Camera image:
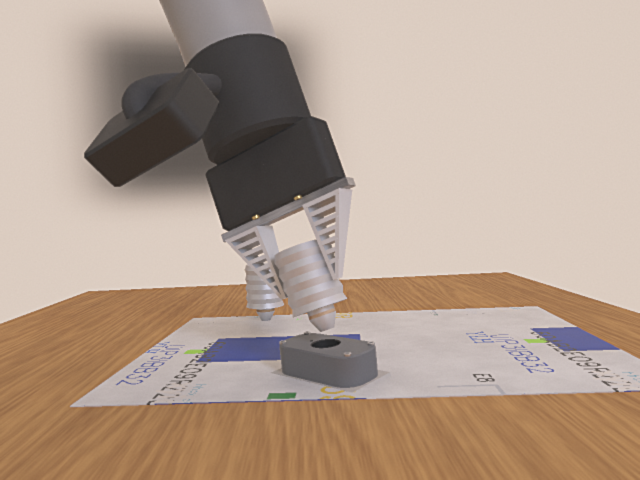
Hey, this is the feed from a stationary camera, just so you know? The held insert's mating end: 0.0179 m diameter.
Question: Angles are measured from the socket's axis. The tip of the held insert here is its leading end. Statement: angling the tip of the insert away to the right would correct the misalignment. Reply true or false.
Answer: false
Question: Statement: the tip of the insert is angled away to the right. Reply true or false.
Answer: true
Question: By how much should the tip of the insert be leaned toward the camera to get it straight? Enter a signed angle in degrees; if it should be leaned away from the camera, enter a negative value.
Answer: -14°
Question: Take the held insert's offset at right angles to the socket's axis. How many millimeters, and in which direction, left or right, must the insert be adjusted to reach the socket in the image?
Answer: 1.9 mm, left
